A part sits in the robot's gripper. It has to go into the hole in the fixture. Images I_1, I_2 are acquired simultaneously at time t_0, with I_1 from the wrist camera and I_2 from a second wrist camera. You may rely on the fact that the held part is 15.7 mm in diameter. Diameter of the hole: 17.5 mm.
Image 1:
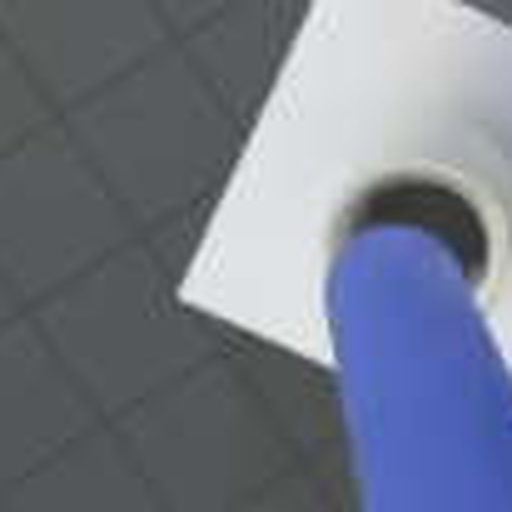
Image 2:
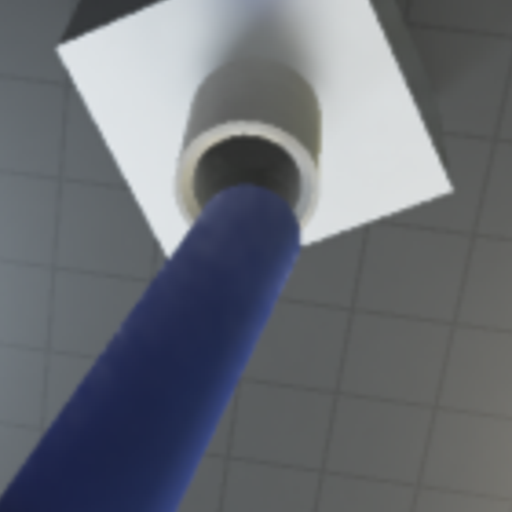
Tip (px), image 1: (393, 293)
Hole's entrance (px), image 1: (416, 254)
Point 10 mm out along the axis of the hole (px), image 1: (407, 274)
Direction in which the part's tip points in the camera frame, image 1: [-0.23, -0.16, 0.96]
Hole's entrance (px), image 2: (246, 188)
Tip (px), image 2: (249, 235)
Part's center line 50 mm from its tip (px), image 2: (165, 378)
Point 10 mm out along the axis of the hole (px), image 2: (242, 217)
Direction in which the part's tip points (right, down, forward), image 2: [0.29, -0.32, 0.90]
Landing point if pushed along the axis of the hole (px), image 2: (254, 188)
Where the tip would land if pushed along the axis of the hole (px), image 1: (408, 261)
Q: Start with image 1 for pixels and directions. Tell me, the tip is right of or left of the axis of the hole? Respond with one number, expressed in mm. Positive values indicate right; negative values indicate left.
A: -1
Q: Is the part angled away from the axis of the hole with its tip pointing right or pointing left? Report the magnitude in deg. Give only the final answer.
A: Left, 11°
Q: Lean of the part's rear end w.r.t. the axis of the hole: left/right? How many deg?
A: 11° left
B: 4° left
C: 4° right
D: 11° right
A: D
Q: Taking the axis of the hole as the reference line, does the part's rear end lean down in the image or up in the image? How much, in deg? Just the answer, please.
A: 0°
